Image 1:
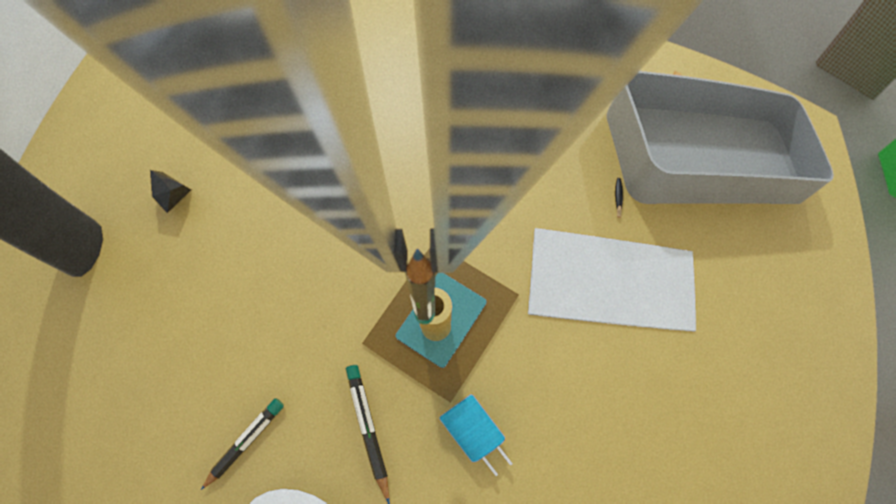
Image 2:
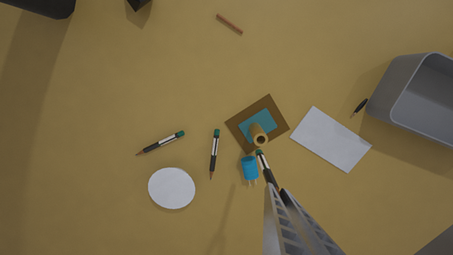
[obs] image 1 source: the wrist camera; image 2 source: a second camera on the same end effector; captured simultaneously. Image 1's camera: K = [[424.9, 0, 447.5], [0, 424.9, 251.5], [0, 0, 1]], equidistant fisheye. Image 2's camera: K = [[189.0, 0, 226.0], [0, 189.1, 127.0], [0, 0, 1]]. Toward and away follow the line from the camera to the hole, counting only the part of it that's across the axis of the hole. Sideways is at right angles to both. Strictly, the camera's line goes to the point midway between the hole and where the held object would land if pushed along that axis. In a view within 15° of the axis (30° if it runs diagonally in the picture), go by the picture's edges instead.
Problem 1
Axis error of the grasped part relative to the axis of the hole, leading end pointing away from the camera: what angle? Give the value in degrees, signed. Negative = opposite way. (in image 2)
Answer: -2.9
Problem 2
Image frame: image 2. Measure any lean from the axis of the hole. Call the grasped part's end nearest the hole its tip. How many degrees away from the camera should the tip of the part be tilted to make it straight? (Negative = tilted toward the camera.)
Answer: 2.9°
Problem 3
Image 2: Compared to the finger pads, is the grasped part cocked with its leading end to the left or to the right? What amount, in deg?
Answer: Left, 1.9°
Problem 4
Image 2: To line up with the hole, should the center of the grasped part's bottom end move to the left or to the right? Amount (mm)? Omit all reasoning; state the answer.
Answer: Right, 10.9 mm
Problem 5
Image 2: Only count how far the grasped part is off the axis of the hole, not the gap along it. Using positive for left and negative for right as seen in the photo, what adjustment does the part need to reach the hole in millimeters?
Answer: -10.9 mm
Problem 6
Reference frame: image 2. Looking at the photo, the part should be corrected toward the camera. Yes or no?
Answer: Yes
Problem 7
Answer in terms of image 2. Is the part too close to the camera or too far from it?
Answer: Too far
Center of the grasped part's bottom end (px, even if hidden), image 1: (424, 315)
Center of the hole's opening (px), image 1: (433, 305)
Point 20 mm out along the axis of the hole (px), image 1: (431, 297)
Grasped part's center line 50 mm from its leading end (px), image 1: (422, 294)
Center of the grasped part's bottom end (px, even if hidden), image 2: (258, 151)
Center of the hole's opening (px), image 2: (260, 139)
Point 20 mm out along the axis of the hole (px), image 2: (263, 144)
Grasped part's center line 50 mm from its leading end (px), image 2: (266, 170)
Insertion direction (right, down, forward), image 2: [-0.01, -0.27, 0.96]
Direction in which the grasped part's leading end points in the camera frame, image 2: [-0.02, -0.32, 0.95]
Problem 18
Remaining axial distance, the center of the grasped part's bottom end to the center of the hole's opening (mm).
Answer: Can't tell exactly from this far: probably 5 to 36 mm. A closer look would help.
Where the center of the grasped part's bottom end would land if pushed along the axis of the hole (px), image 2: (255, 145)
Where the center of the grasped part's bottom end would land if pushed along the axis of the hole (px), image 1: (427, 324)
